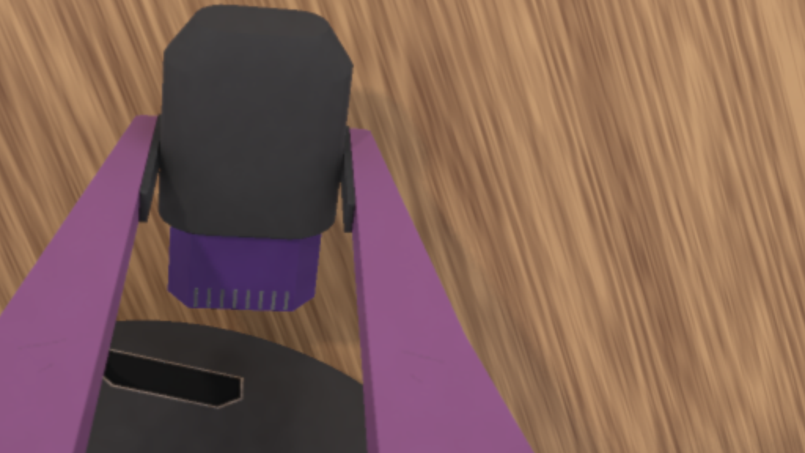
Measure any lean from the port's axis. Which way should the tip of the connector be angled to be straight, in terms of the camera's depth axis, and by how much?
Toward the camera, 15°
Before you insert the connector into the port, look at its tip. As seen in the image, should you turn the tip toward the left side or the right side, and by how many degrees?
The left side, 11 degrees
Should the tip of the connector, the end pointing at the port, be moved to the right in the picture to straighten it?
No
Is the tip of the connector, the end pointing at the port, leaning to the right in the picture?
Yes
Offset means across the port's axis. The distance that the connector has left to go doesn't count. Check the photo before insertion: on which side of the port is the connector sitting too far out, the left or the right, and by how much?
The right, 7.0 mm
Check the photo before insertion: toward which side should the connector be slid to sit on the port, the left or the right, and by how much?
The left, 7.0 mm
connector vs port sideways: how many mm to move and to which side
7.0 mm, left
